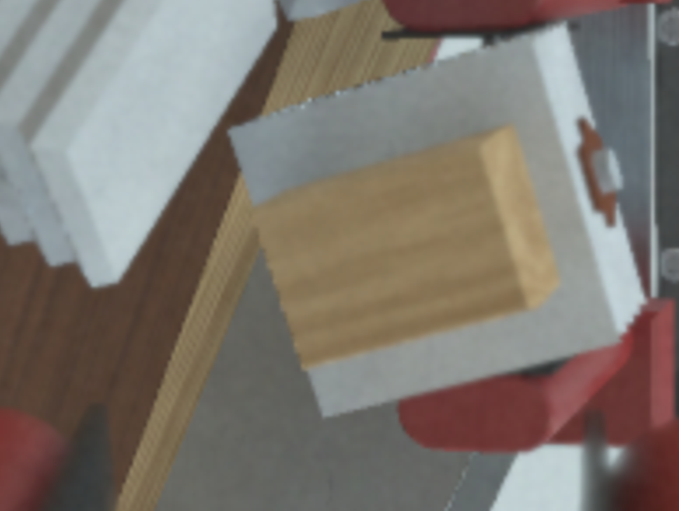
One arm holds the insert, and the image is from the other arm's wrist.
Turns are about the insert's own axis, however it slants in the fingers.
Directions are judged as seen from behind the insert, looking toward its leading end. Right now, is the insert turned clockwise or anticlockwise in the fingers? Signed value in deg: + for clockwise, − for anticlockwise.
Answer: +15.3
